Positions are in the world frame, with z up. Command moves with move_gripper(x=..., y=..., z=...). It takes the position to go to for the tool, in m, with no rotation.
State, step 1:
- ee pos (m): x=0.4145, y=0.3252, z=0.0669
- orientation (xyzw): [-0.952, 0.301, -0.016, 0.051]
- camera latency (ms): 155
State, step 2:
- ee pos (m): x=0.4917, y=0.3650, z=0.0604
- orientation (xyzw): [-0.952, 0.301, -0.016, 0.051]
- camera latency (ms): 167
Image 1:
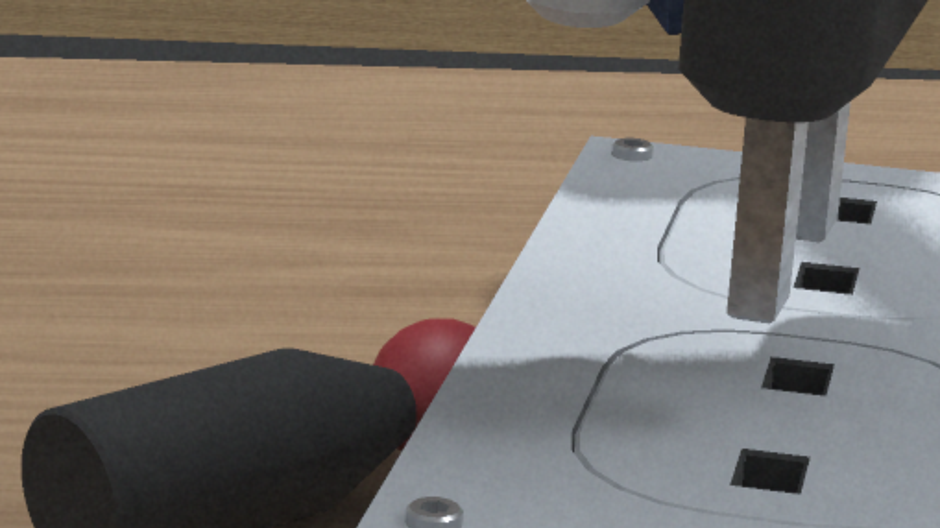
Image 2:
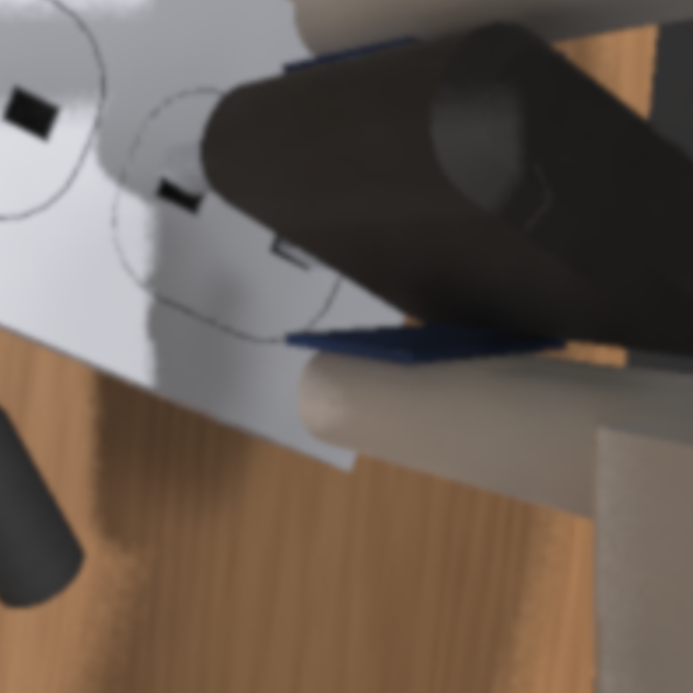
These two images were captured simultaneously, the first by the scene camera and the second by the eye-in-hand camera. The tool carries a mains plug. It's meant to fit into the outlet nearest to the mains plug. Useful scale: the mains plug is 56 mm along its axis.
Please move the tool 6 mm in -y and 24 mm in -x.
move_gripper(x=0.4677, y=0.3590, z=0.0604)
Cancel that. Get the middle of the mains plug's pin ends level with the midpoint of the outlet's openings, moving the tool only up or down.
move_gripper(x=0.4917, y=0.3650, z=0.0495)
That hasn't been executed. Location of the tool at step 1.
x=0.4145, y=0.3252, z=0.0669
